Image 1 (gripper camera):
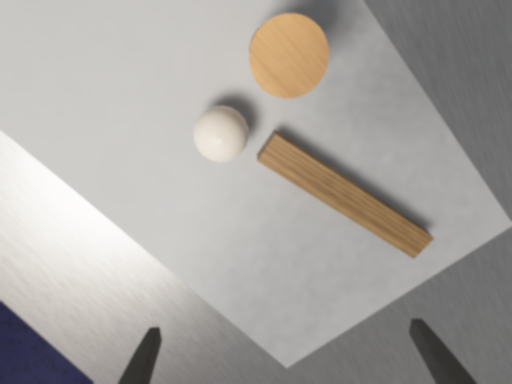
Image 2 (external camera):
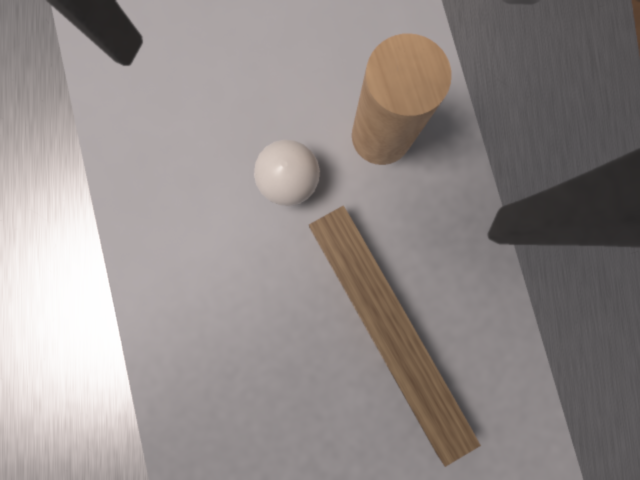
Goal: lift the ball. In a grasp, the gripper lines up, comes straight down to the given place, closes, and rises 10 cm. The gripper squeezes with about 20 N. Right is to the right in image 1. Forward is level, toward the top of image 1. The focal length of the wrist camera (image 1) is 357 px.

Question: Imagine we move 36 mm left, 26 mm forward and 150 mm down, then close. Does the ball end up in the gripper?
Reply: No

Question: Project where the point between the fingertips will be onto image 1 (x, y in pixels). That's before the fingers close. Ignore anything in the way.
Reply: (215, 142)
